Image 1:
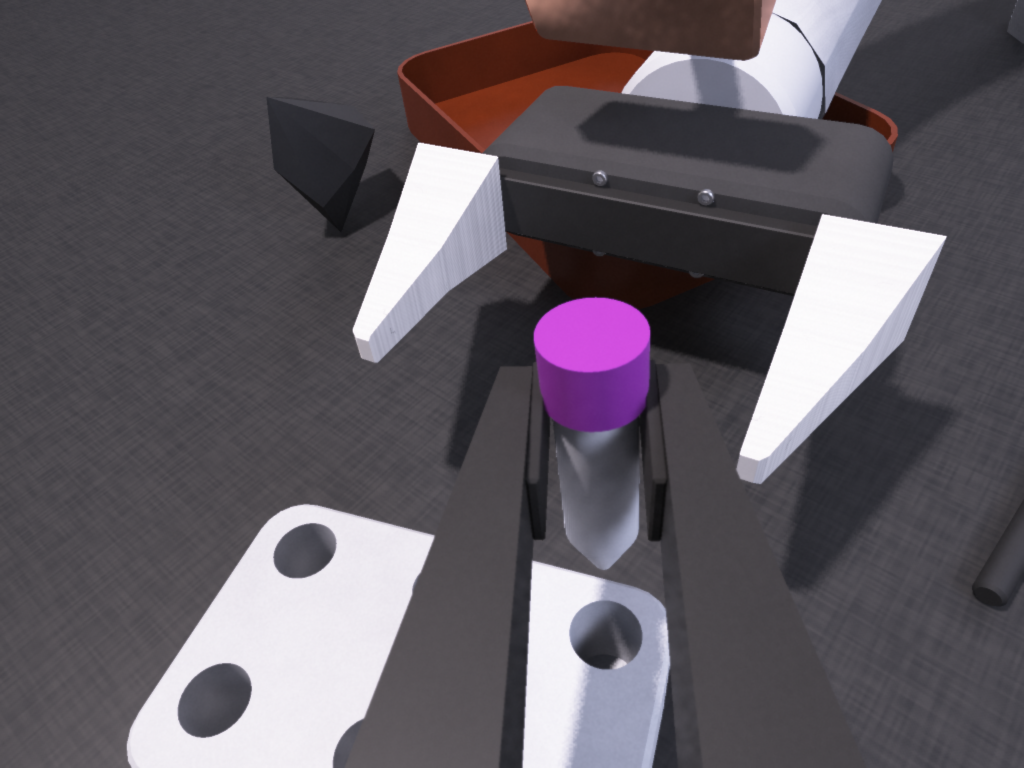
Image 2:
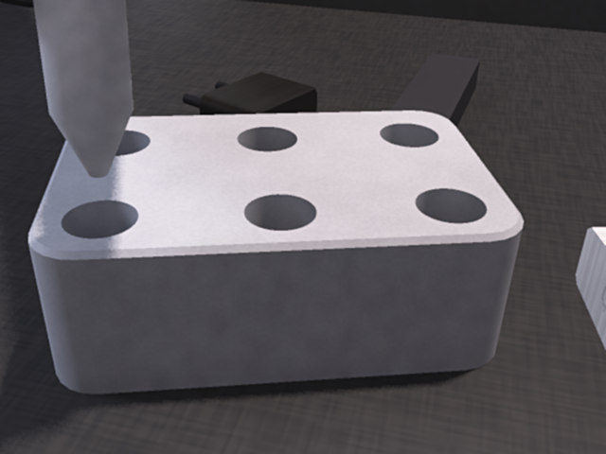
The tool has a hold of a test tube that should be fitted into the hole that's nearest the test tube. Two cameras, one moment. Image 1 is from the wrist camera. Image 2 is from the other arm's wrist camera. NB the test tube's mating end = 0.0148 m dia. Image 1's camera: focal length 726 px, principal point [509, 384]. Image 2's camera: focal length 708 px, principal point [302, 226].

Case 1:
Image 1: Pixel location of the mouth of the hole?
[605, 633]

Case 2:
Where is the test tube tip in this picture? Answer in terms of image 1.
[603, 562]

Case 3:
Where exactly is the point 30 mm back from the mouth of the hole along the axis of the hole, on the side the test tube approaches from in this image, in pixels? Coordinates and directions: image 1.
[605, 561]

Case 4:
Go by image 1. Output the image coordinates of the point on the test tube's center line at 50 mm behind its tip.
[594, 395]

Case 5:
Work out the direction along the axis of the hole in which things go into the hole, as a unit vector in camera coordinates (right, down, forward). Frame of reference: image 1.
[0.09, 0.70, 0.71]

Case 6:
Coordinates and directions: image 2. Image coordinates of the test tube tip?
[98, 173]

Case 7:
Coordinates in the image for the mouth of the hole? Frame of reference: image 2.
[100, 218]

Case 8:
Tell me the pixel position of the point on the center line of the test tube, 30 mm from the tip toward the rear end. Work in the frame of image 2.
[82, 17]

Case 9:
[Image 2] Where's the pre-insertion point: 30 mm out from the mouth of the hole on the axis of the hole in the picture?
[80, 84]

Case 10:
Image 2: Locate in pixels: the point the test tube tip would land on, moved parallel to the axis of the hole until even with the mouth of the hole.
[107, 239]

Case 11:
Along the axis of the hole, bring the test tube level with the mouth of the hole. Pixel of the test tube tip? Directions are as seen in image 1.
[603, 597]

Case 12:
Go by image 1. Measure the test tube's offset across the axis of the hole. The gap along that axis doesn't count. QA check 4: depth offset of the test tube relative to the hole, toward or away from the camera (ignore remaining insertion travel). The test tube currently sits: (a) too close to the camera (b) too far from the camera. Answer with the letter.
b

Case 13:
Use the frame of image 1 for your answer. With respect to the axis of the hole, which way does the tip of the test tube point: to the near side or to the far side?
near side

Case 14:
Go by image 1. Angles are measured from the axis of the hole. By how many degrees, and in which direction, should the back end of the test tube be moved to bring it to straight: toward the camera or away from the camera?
2°, toward the camera

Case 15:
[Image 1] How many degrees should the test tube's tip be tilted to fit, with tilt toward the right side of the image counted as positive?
-2°

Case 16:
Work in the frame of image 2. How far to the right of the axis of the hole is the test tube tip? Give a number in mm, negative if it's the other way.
0.9
